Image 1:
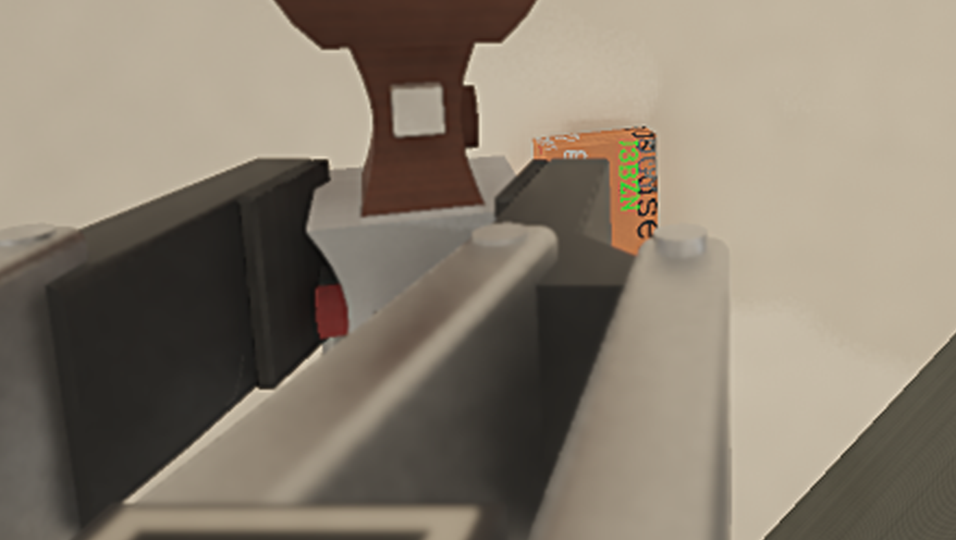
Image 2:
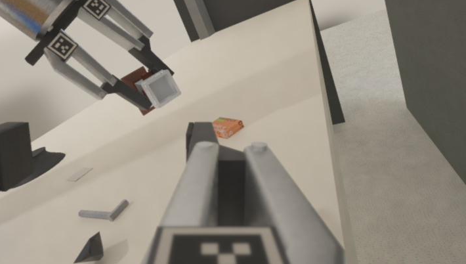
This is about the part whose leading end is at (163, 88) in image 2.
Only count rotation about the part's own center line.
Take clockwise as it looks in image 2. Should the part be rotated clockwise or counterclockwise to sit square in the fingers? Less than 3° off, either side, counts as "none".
Counterclockwise
